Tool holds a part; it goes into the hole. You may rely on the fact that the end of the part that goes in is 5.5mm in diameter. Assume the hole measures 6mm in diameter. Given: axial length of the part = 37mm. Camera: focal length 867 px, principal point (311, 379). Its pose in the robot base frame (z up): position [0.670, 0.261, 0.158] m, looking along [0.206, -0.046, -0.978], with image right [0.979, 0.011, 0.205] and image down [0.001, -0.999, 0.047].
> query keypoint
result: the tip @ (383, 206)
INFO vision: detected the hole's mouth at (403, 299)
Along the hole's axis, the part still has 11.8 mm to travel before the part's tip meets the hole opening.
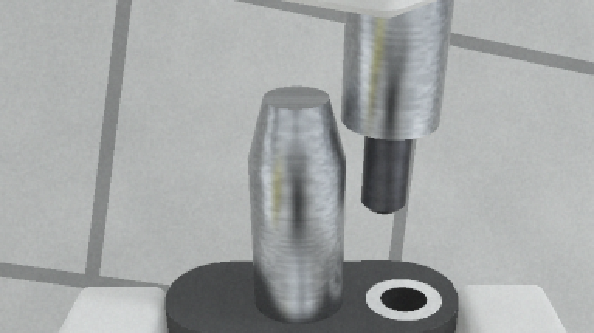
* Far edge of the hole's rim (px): (404, 287)
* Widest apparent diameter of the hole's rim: 47 px
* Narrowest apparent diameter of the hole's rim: 25 px
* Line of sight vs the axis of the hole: 57.7 deg
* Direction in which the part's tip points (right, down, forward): [-0.02, 0.77, 0.63]
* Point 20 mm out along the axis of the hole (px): (414, 150)
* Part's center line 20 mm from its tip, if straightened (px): (391, 36)
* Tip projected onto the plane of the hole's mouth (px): (378, 289)
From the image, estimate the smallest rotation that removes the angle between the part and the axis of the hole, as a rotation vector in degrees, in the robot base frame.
[-2, -1, 1]
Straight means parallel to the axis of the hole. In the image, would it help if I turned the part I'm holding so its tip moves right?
Yes
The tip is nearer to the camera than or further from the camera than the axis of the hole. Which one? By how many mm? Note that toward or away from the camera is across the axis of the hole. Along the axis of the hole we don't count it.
Further, 2.0 mm
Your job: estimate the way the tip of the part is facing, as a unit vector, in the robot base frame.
[0.11, -0.80, -0.59]
